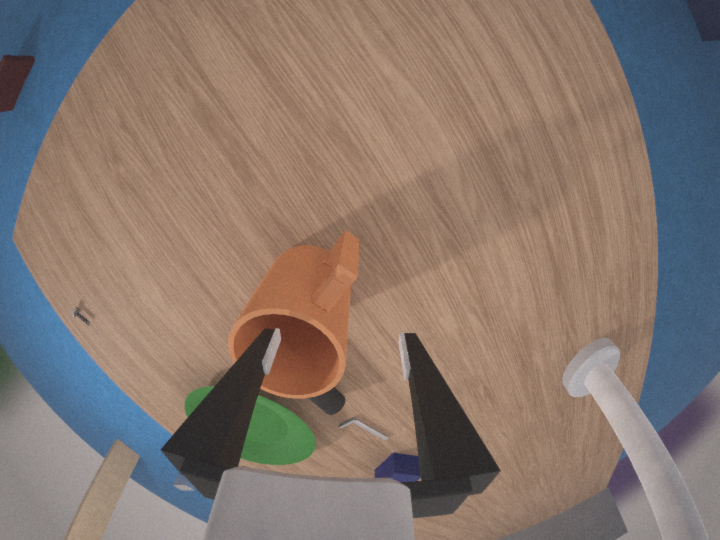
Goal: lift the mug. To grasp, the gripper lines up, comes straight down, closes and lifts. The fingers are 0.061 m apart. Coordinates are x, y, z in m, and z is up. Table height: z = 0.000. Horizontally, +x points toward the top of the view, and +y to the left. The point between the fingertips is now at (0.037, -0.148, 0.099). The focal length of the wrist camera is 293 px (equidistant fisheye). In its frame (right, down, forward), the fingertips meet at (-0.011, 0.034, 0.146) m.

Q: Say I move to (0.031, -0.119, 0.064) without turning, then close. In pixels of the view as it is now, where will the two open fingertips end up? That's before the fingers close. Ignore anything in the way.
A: (252, 307) and (346, 311)

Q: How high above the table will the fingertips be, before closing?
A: 0.064 m

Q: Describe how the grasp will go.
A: A finger hits the mug on the way in.

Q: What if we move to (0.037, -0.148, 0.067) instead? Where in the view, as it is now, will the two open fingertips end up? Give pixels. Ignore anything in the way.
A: (292, 302) and (393, 305)

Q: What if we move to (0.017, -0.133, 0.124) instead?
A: (248, 394) and (370, 402)

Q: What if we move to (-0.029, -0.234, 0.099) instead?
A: (428, 412) and (510, 404)

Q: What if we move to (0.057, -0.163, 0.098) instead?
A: (305, 301) and (432, 303)
